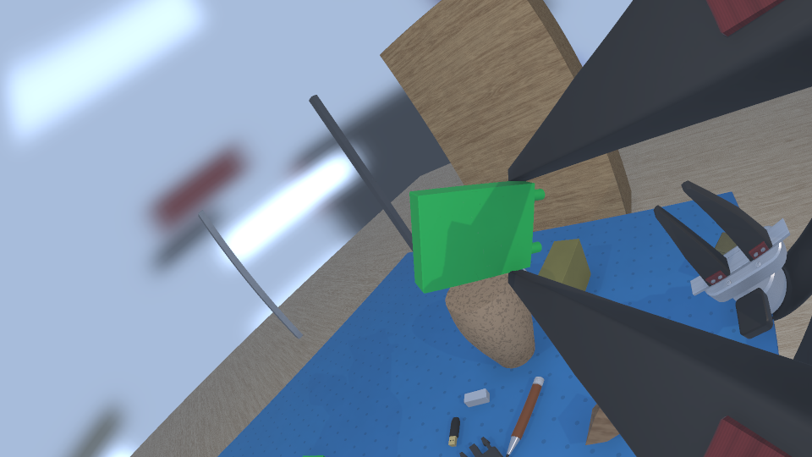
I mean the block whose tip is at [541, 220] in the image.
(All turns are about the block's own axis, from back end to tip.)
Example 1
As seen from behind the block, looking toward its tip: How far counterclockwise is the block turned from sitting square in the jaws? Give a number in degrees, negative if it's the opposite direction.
-15
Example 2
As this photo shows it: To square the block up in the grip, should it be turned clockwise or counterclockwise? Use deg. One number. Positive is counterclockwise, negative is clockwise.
+15
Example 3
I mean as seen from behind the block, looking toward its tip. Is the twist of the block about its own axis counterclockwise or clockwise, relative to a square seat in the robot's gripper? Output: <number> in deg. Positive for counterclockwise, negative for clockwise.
-15
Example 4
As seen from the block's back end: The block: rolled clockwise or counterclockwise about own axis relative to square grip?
Clockwise
